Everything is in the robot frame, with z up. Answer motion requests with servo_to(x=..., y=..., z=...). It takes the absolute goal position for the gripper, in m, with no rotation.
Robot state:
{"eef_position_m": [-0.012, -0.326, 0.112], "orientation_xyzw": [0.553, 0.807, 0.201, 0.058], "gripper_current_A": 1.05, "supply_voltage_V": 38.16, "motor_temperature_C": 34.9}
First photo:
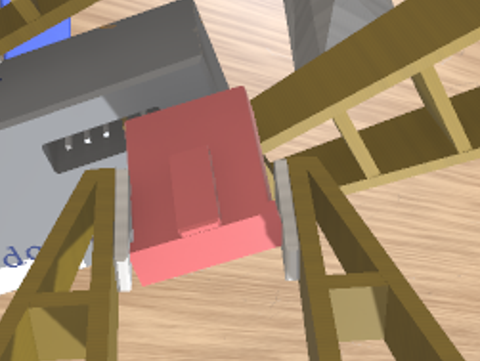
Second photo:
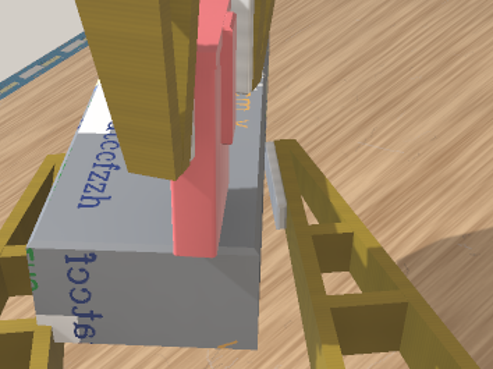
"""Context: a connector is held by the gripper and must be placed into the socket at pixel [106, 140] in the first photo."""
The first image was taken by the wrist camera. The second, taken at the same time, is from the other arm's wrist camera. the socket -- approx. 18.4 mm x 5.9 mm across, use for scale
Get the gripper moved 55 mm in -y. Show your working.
Now at [-0.012, -0.326, 0.112]
Move by [0.000, -0.055, 0.000]
x: -0.012 + 0.000 = -0.012
y: -0.326 - 0.055 = -0.381
z: 0.112 + 0.000 = 0.112
Final answer: servo_to(x=-0.012, y=-0.381, z=0.112)
